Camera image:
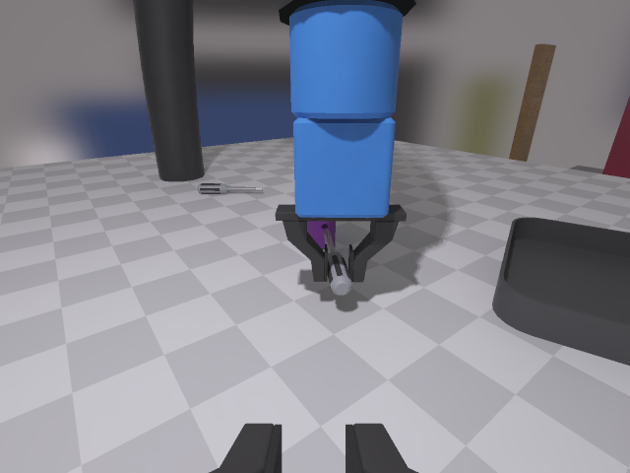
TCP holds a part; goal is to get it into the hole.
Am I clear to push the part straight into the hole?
Yes. It's lined up and straight, so push it straight in.
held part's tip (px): x=326, y=232
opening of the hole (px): x=324, y=226
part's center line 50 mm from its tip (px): x=333, y=256
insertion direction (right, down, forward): [-0.08, -0.41, 0.91]
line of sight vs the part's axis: 24.3°
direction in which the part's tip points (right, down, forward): [-0.08, -0.41, 0.91]
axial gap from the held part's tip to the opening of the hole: 12 mm
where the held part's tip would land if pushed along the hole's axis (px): x=324, y=226
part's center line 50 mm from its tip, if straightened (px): x=333, y=256
